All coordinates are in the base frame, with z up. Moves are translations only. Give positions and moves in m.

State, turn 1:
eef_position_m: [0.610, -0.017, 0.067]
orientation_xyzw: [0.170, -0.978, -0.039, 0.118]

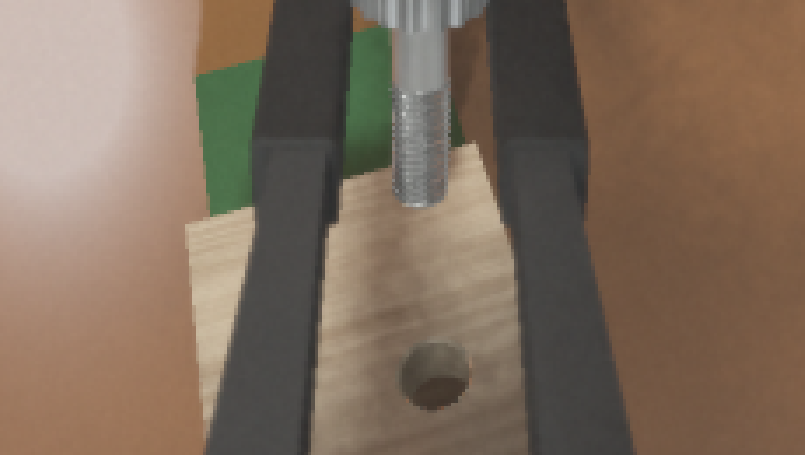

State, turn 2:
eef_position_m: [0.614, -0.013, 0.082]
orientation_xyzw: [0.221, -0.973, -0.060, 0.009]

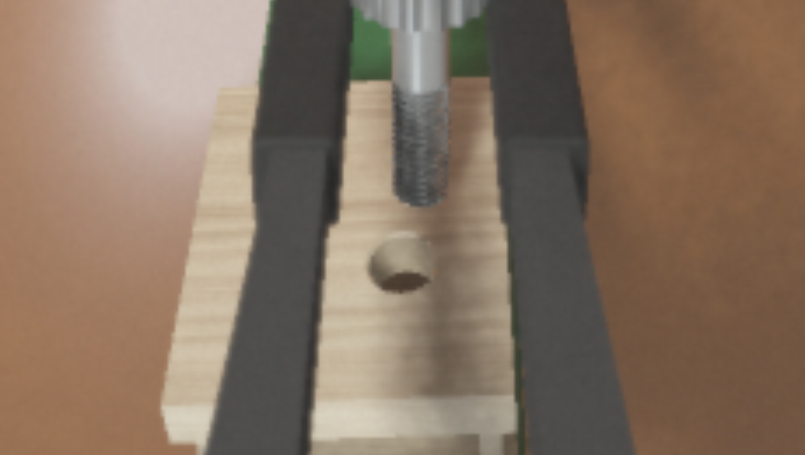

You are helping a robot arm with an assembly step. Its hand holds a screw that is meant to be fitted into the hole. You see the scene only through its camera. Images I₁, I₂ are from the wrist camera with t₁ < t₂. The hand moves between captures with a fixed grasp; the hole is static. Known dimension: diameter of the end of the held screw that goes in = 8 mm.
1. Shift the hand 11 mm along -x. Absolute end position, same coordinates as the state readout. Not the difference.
[0.603, -0.013, 0.082]
